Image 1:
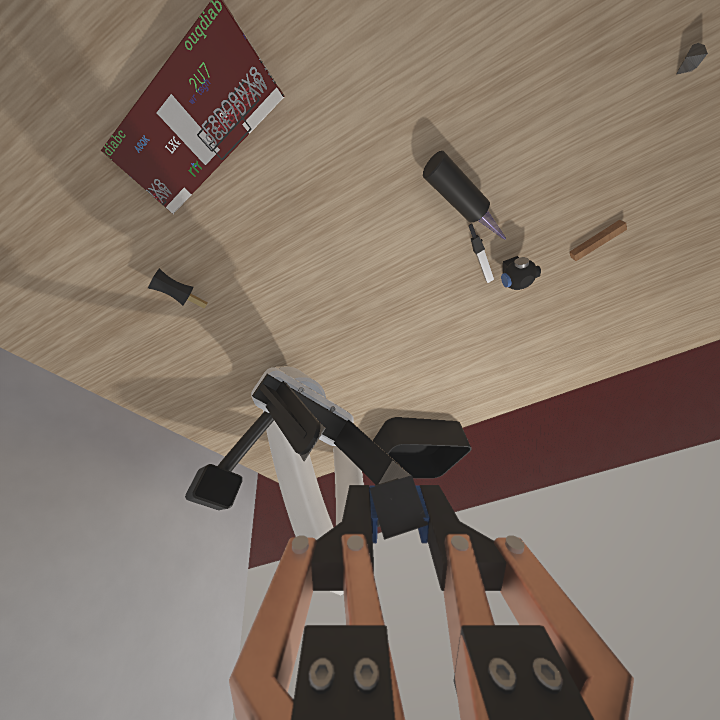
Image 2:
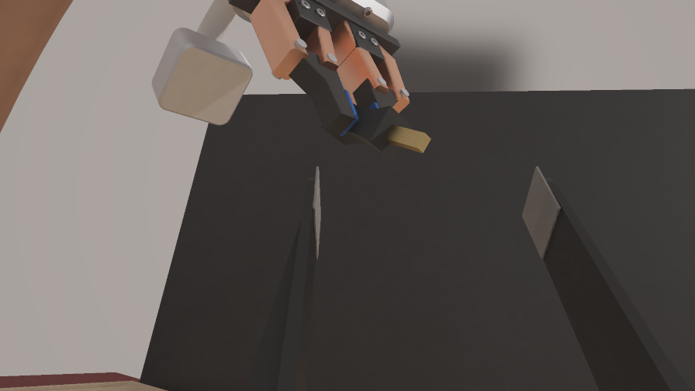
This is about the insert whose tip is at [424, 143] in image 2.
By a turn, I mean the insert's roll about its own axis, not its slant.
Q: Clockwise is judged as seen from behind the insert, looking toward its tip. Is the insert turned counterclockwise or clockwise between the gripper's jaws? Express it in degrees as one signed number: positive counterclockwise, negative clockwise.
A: +16
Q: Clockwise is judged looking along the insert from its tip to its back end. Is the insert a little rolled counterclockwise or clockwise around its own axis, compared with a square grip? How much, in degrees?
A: clockwise, 16 degrees
